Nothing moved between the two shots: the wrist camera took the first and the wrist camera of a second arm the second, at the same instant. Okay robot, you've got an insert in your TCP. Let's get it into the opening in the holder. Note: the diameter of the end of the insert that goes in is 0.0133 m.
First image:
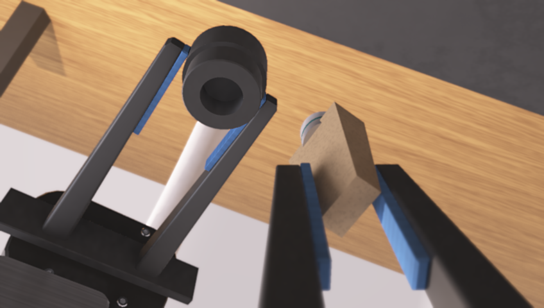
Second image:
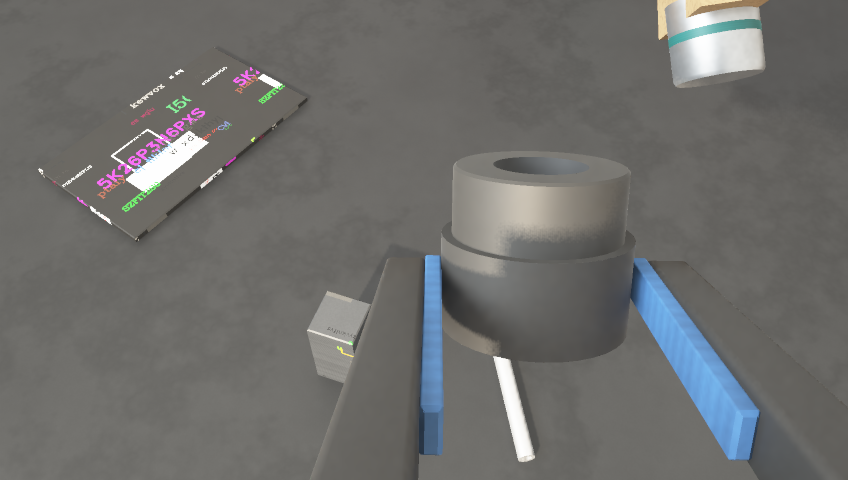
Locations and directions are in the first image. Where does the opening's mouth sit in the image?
[221, 96]
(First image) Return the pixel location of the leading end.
[322, 132]
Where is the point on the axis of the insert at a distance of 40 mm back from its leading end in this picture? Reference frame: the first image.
[341, 187]
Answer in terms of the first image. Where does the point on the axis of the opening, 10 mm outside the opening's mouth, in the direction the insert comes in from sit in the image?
[218, 113]
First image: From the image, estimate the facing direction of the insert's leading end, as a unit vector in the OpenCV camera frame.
[0.00, -0.34, 0.94]
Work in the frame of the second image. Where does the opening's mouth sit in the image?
[540, 165]
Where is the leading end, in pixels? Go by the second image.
[719, 79]
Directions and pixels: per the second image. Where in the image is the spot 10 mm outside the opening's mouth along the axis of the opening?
[544, 93]
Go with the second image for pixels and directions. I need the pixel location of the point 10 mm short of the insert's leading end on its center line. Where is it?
[711, 14]
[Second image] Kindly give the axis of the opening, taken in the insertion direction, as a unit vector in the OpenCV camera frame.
[-0.01, 0.96, 0.29]
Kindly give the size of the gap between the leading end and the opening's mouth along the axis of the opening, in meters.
0.0114 m
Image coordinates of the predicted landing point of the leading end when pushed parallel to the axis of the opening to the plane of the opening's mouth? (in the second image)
[709, 152]
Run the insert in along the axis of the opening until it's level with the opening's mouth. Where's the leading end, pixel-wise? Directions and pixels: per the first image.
[319, 112]
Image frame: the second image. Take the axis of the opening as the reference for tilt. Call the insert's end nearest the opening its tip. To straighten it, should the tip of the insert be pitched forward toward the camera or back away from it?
The tip should be pitched back away from the camera.
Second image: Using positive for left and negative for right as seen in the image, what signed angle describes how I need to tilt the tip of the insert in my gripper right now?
12°
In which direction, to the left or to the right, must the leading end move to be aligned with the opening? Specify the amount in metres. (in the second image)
Left, 0.0242 m
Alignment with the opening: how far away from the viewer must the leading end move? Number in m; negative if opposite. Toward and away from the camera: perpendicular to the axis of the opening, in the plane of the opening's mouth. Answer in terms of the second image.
-0.0199
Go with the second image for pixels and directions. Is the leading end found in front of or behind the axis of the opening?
Behind
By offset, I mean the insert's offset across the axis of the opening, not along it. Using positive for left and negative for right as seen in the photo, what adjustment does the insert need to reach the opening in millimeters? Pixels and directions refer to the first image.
+30.9 mm
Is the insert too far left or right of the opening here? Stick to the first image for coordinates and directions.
right
